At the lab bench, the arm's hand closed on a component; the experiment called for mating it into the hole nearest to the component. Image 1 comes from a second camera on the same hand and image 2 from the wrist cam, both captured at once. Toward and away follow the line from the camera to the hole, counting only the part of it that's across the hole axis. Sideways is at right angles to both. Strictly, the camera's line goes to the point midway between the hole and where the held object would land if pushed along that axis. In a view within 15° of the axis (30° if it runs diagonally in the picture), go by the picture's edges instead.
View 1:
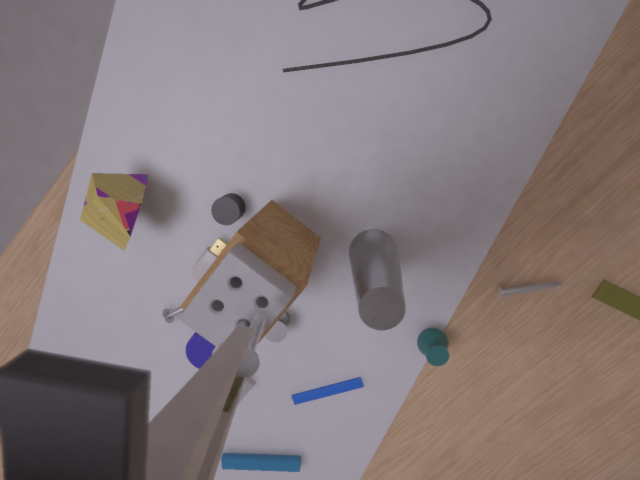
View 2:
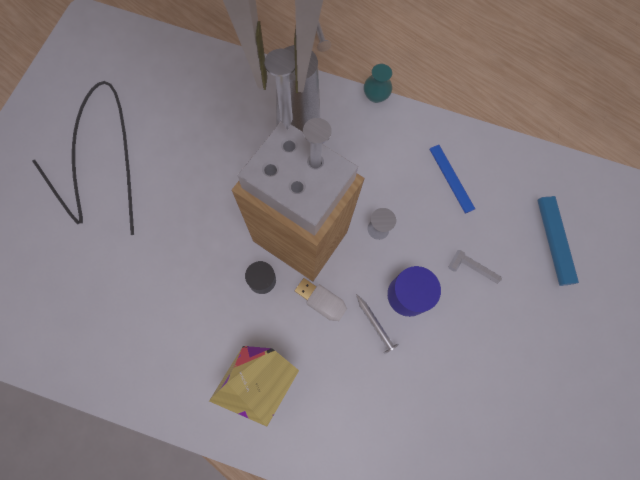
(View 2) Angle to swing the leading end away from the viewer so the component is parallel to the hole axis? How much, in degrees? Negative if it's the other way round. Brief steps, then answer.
If it were straight, the component would be seen about 31° from end-on
It's seen about 34° from end-on
Its tail end leans 34 - 31 = 3° away from the viewer, so its leading end points toward the viewer
Final answer: 3

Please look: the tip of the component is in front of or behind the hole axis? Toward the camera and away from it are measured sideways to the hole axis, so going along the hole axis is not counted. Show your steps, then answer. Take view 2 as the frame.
View 2: leading end at [287, 128], hole at [289, 145]
View 1: leading end at [262, 312], hole at [261, 303]
Let g be the gap along the axis, d the offset away from view 2's camera, and s the offset to the right in view 2
s ≈ -0.2 mm
In view 2 it looks 7.9 mm out along the axis: 0.48 g + 0.87 d = 7.9
In view 1 it looks 3.7 mm out along the axis: 0.45 g - 0.42 d + 0.79 s = 3.7
Solving: g = 11.3 mm, d = 2.9 mm
Final answer: Behind

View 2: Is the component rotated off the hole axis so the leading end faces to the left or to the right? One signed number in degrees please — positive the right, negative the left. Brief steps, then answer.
Leading end at [287, 128]
30 mm back along its center line: [283, 88]
If it were straight, that would be at [284, 91]
The difference has a component of 1.2 px to the left
At about 2.35 px/mm, that's 1.2 / 2.35 = 0.5 mm
Its tail end leans asin(0.5 / 30) = 1° that way, so its leading end points to the right
Final answer: 1

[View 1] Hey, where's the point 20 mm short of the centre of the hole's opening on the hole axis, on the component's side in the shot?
[252, 320]

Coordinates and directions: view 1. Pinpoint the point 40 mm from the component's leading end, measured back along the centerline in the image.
[245, 354]

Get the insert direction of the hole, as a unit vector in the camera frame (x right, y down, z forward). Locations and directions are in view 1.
[0.07, -0.26, 0.96]

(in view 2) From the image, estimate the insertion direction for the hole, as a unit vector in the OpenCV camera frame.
[-0.04, 0.28, 0.96]

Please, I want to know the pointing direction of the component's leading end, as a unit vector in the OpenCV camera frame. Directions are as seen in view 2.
[-0.02, 0.32, 0.95]

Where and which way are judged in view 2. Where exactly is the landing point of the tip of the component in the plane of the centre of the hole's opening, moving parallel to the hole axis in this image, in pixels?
[288, 140]

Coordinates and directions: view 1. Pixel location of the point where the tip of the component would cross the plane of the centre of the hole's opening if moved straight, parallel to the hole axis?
[267, 302]

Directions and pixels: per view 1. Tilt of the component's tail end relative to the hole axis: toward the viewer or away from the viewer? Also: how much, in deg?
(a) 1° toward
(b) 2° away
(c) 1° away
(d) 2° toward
d

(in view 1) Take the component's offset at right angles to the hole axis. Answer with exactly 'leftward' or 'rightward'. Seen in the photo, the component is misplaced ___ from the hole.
rightward
